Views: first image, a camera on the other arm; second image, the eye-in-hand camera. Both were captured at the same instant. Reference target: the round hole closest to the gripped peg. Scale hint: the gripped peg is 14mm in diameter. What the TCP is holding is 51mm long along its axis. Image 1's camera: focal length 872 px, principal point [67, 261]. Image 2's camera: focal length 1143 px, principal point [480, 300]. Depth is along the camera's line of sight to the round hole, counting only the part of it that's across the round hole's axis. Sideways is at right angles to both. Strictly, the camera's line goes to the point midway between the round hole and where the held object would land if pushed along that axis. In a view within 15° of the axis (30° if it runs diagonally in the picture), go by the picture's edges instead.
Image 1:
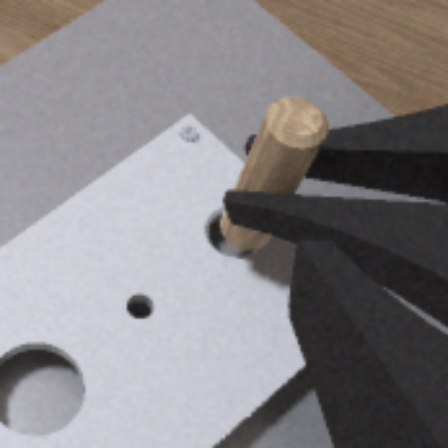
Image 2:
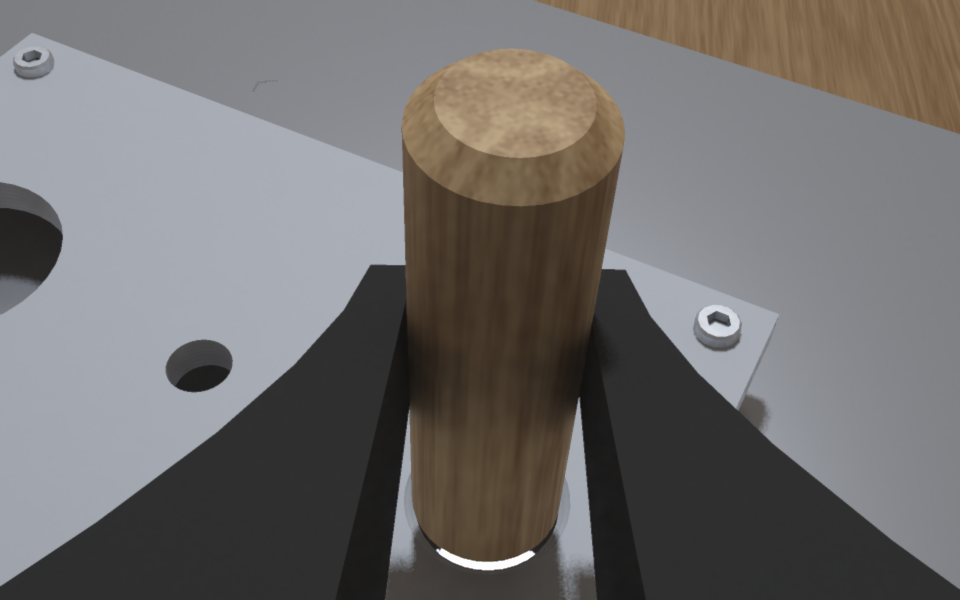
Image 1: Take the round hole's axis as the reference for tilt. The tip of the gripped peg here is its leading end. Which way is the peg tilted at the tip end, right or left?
Left
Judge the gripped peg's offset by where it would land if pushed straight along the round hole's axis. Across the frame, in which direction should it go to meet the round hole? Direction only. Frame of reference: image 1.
left
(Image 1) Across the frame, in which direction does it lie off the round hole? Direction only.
right
